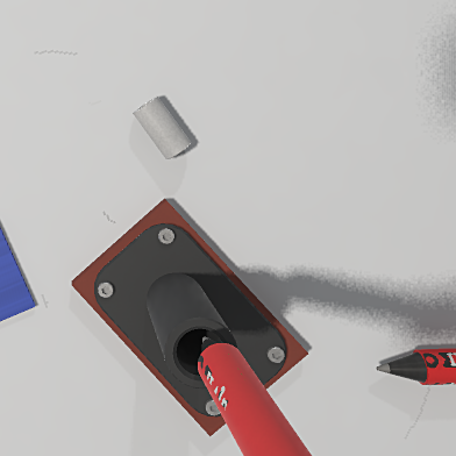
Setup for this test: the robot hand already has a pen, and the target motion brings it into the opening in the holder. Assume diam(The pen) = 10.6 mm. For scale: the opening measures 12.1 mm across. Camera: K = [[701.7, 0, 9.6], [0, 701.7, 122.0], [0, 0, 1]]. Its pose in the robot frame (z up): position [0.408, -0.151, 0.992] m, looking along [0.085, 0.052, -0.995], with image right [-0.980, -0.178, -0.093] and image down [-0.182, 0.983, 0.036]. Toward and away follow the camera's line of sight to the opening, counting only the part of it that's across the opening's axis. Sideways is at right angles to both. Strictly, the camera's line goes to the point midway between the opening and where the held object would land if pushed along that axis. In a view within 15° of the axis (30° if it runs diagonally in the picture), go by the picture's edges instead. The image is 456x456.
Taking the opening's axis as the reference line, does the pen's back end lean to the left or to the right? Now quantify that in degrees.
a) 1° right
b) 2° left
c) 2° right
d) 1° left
c

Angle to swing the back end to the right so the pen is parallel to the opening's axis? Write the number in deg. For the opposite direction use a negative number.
-2

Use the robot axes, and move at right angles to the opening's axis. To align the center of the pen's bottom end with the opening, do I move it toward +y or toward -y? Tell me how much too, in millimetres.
+y, 5.2 mm

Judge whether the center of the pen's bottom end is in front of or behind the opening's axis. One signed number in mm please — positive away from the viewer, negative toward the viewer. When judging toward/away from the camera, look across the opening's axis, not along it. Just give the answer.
-4.7

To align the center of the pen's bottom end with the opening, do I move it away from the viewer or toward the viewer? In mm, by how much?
away, 4.7 mm

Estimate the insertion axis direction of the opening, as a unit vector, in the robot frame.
[0.00, 0.00, -1.00]

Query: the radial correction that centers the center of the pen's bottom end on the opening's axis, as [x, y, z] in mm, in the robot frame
[-0.9, 5.2, 0.0]

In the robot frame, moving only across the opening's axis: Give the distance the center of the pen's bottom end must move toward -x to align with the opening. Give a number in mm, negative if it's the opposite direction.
0.9

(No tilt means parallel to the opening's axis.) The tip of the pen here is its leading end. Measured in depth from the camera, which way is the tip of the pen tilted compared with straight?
Toward the camera

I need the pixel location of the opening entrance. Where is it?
(201, 353)

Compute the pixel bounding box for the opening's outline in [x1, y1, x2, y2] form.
[177, 330, 225, 377]

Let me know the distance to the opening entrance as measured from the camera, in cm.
19.4 cm

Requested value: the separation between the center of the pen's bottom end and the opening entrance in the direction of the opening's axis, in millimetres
4.3 mm

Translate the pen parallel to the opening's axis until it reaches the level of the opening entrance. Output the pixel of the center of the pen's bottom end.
(201, 333)

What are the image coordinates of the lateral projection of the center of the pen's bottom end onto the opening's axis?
(204, 359)

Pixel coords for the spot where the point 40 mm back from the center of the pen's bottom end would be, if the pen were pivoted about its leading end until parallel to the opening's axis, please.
(243, 410)
